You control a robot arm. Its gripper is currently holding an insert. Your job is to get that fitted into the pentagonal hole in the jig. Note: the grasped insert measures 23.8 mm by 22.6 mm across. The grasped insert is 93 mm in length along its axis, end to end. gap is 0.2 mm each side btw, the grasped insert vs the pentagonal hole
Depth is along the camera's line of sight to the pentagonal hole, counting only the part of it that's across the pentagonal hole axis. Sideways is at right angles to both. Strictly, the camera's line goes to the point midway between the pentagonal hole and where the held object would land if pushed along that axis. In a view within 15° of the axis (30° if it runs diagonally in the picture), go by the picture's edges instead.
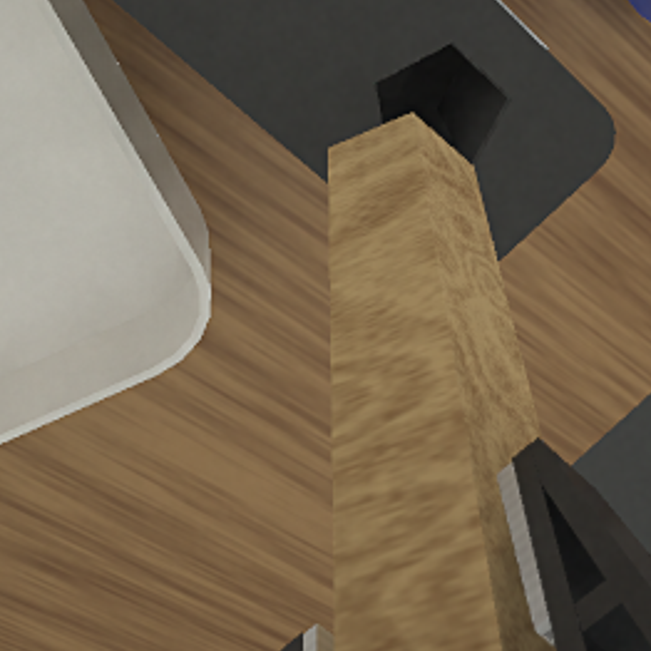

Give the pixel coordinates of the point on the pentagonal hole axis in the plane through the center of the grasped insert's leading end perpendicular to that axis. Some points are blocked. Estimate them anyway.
(458,148)
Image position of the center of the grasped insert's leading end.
(396,176)
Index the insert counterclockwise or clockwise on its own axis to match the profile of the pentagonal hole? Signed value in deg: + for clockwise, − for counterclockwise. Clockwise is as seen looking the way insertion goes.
-1
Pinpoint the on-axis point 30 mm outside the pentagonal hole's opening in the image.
(476,182)
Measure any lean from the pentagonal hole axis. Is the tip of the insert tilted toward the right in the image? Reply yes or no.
yes
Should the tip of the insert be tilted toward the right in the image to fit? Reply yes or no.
no
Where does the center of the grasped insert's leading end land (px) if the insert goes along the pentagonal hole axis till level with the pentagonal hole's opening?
(383,138)
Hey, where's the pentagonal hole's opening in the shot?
(439,112)
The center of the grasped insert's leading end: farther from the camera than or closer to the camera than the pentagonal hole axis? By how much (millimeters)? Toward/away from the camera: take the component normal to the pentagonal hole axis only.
0.4 mm farther
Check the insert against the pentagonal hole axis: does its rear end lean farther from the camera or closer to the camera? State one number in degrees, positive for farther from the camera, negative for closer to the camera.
10
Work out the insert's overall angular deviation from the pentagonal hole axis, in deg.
13
